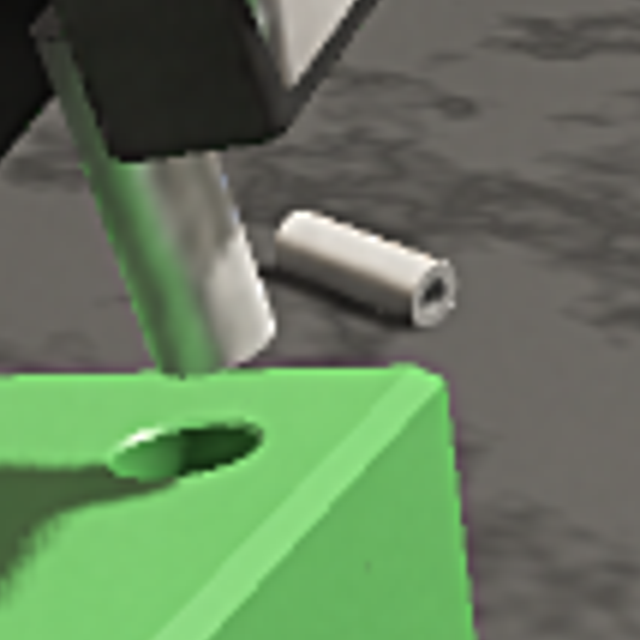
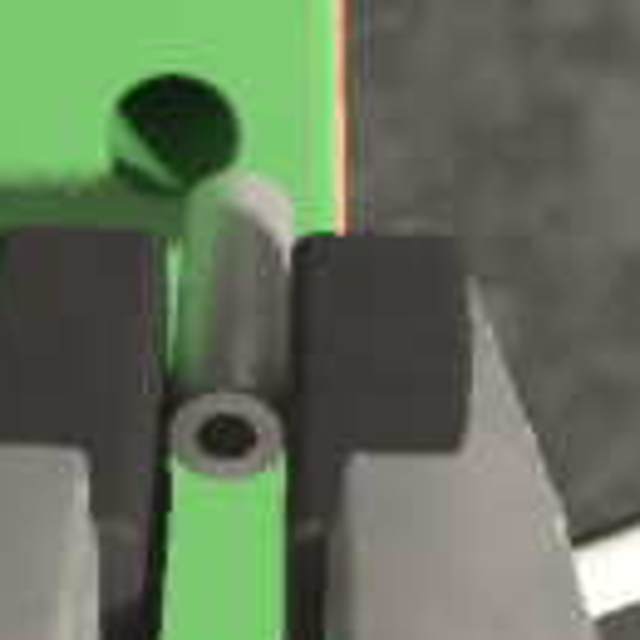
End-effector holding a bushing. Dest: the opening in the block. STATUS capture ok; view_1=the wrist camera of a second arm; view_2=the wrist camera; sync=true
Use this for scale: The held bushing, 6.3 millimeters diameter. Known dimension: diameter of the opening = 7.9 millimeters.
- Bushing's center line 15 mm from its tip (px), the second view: (229, 390)
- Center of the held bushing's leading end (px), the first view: (214, 344)
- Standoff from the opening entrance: 6 mm

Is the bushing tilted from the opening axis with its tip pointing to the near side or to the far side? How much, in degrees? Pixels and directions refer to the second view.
Near side, 12 deg
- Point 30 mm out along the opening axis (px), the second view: (182, 380)
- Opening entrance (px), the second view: (170, 138)
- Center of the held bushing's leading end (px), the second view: (238, 215)
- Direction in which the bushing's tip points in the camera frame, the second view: [0.03, -0.44, 0.90]
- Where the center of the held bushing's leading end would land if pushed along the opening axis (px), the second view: (233, 170)
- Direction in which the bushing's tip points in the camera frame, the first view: [0.37, 0.77, 0.51]
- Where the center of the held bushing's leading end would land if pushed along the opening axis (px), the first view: (232, 463)

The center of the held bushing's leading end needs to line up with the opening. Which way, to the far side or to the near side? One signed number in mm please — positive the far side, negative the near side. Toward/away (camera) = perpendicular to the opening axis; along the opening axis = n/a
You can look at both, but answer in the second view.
-2
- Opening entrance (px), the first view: (183, 447)
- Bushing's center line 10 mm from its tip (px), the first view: (151, 166)
